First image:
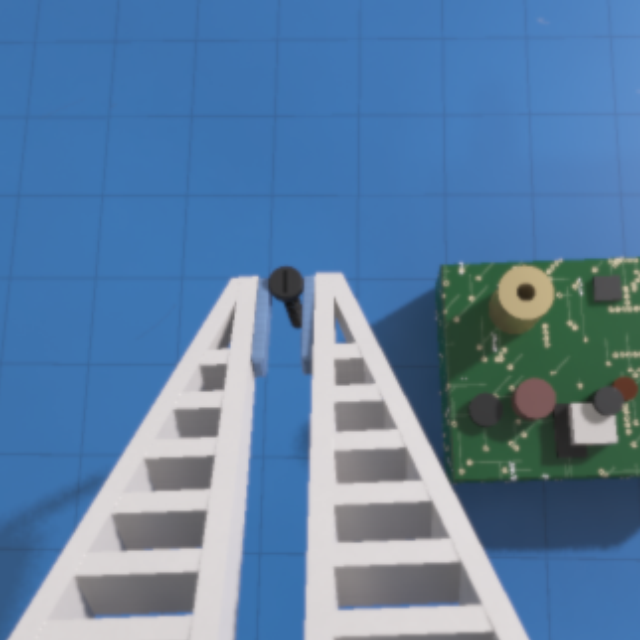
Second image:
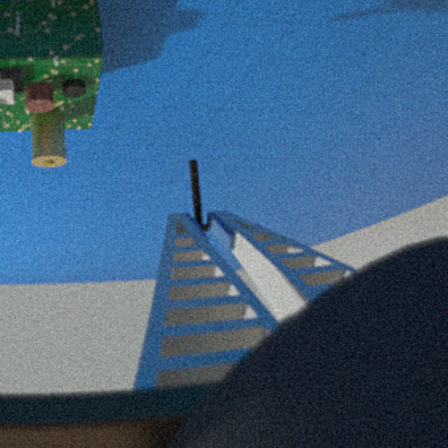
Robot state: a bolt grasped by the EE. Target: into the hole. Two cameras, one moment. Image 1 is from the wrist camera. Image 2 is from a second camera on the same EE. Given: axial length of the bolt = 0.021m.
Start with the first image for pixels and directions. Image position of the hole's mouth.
[526, 292]

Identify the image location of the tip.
[298, 321]

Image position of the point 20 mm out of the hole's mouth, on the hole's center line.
[546, 263]

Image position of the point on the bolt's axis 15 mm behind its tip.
[289, 294]

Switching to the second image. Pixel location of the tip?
[192, 160]

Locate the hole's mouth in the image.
[49, 161]

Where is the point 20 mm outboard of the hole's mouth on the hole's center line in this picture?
[51, 228]

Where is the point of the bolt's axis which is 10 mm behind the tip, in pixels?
[196, 193]

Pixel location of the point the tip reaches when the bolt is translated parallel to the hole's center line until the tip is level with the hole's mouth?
[191, 152]

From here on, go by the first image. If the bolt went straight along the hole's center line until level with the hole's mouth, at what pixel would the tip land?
[299, 324]

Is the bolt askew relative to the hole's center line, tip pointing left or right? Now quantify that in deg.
right, 1°

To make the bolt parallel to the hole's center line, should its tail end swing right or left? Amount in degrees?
right, 1°

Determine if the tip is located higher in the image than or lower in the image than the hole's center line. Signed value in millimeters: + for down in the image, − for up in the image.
6

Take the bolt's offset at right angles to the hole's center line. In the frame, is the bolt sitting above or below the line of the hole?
Below

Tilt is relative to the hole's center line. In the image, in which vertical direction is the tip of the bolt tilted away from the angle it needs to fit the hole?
Down

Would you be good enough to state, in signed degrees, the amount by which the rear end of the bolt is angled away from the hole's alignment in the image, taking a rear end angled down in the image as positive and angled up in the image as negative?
-6°

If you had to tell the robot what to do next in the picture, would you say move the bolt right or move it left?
I'd say move it right.

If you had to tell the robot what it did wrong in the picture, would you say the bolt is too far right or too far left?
I'd say it's too far left.
